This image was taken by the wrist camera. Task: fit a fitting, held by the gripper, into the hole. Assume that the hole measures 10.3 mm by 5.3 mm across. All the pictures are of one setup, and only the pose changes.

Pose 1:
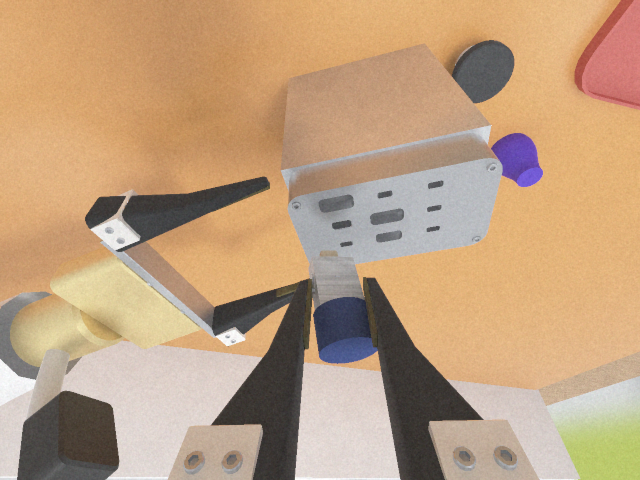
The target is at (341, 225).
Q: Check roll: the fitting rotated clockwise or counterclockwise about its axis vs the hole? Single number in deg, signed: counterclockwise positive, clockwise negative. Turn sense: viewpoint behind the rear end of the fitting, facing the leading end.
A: -25
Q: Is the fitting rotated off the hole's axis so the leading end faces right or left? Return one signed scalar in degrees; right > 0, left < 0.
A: -7
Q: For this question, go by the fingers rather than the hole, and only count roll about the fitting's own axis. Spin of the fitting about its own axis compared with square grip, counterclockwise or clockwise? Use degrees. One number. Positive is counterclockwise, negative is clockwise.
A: -16
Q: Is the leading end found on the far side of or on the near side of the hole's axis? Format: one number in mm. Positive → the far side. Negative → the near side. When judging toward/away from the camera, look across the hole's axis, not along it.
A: +4.7
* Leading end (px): (328, 252)
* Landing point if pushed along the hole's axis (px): (326, 232)

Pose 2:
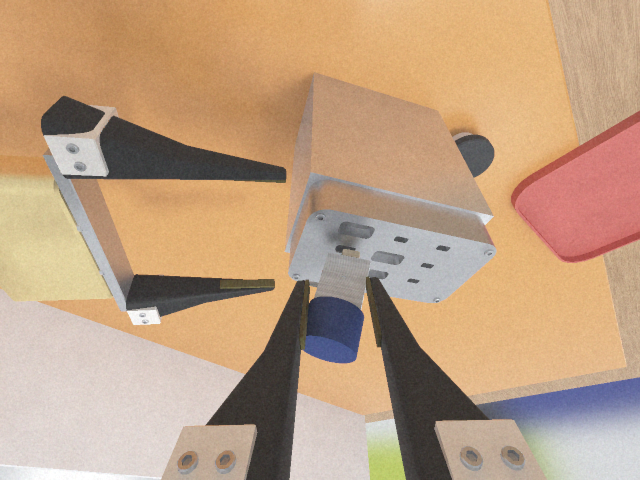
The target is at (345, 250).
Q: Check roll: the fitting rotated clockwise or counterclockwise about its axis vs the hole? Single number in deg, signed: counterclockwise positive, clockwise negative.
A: +18
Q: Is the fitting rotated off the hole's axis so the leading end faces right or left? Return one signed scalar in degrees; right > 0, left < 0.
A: +15
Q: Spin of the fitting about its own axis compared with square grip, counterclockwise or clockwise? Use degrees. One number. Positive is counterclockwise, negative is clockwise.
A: -2
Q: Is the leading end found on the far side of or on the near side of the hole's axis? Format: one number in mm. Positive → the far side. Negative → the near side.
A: -1.4
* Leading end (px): (351, 252)
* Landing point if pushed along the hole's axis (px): (351, 248)

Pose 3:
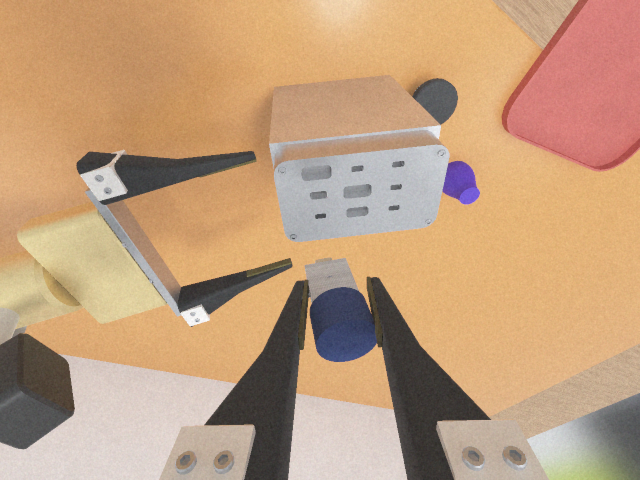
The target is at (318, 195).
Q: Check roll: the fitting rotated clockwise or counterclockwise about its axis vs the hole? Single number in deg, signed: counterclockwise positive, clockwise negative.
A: 0
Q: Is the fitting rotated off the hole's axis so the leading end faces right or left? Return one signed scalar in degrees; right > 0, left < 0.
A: -6
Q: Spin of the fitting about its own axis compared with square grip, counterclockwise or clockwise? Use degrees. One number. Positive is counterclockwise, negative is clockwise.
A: +1
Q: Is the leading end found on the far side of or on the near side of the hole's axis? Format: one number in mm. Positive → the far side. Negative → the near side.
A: +10.7
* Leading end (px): (323, 261)
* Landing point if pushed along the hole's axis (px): (316, 210)

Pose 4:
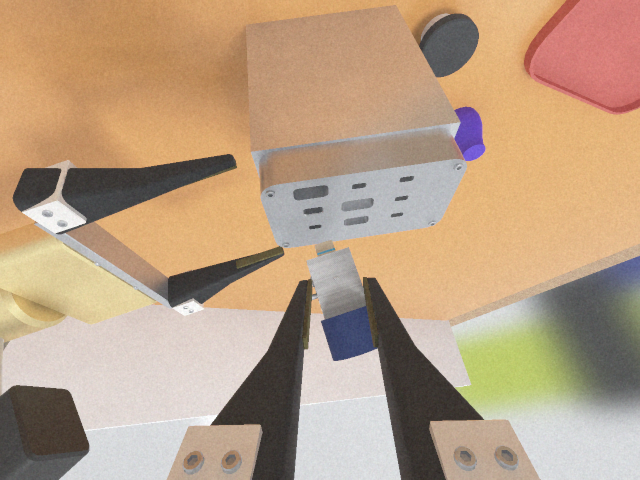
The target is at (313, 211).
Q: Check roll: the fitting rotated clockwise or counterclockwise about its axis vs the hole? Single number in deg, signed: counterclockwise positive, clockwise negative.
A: 0
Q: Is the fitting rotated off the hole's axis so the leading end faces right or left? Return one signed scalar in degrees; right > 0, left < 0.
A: -9
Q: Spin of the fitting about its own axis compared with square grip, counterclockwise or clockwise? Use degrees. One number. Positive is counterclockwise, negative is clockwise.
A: -4
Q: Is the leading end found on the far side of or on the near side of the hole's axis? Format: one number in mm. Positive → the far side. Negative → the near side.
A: -4.2
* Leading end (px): (323, 243)
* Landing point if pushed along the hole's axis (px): (316, 205)

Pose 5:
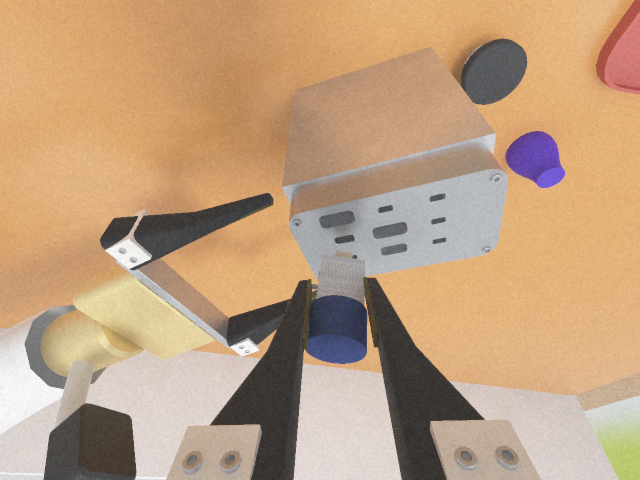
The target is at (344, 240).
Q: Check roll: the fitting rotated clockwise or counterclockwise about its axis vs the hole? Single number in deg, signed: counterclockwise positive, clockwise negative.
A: -22
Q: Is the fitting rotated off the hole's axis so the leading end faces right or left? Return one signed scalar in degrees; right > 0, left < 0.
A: +7
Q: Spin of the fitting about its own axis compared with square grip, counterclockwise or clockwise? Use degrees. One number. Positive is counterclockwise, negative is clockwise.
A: -9
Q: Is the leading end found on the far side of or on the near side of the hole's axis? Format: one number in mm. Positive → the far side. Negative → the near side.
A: +1.8
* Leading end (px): (343, 254)
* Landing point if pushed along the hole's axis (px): (342, 242)

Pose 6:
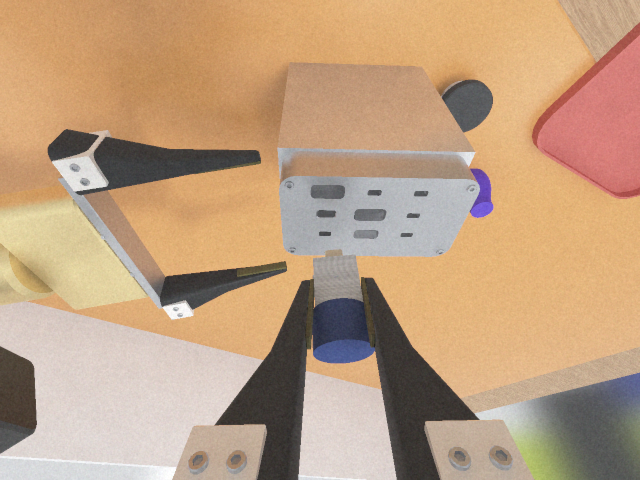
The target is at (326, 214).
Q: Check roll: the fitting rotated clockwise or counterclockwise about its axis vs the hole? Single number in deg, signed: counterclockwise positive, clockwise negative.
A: +6
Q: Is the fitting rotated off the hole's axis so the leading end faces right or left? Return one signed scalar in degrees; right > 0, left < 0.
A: -2
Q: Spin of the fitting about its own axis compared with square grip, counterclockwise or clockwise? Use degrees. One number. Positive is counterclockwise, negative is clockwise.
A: 0
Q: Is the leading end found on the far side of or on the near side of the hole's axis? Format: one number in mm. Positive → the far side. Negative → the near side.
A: +6.4
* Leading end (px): (333, 252)
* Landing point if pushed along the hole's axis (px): (331, 222)

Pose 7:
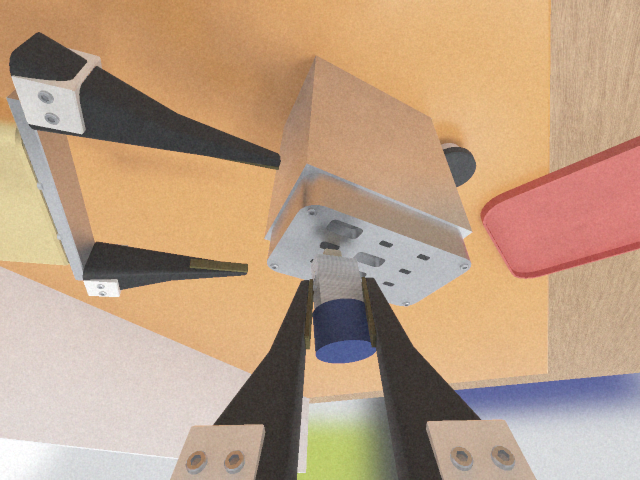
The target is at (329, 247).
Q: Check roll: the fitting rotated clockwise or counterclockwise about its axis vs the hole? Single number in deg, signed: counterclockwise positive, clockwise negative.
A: +9
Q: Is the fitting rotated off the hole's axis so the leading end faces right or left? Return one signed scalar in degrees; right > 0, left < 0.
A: -6
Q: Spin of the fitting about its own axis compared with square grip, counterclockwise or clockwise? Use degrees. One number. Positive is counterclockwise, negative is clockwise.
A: -21
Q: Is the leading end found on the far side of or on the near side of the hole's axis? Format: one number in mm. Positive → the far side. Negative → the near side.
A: +0.9
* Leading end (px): (332, 251)
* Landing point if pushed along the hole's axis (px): (332, 248)

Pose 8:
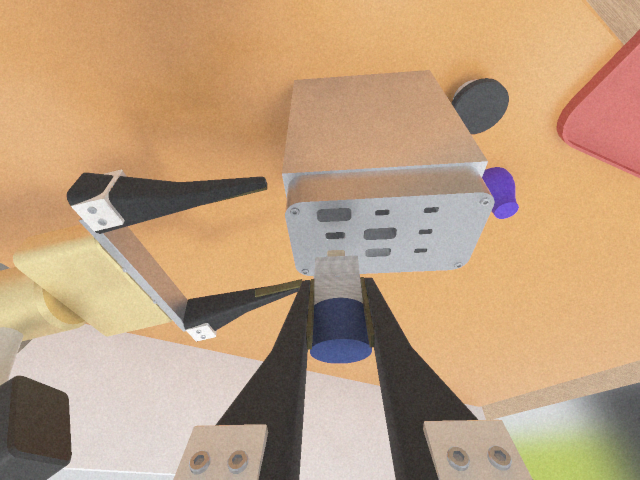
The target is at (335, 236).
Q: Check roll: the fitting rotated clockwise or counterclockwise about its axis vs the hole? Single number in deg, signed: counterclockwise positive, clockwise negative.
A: 0
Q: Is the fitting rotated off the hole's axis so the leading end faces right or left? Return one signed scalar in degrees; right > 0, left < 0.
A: 0
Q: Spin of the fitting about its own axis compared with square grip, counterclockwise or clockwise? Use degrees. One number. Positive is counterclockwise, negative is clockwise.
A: 0
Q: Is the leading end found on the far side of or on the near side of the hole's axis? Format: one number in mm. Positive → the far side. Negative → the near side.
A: 0.0
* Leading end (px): (336, 252)
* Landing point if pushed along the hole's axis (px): (335, 236)
